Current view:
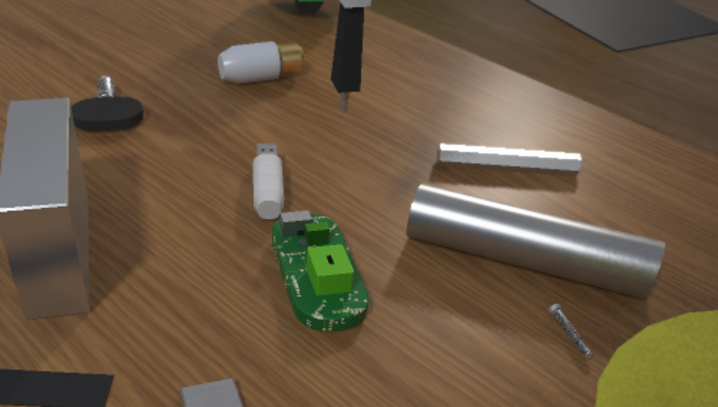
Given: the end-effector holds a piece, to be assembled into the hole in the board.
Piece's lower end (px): (343, 108)
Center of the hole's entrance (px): (330, 259)
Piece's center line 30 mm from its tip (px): (352, 5)
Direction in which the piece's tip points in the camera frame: [-0.03, 0.71, 0.70]
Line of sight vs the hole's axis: 52°
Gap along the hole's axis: 49 mm
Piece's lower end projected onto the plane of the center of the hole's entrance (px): (331, 240)
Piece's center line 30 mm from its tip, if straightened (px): (352, 5)
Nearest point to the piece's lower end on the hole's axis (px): (341, 126)
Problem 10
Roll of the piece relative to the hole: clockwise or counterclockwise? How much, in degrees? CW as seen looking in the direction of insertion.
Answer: Hard to tell from this view: somewhere between 18° clockwise and 23° counterclockwise. I'd look again from closer, or from another side.
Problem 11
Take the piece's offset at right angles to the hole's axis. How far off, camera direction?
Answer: 11 mm too far from the camera.
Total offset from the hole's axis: 11 mm
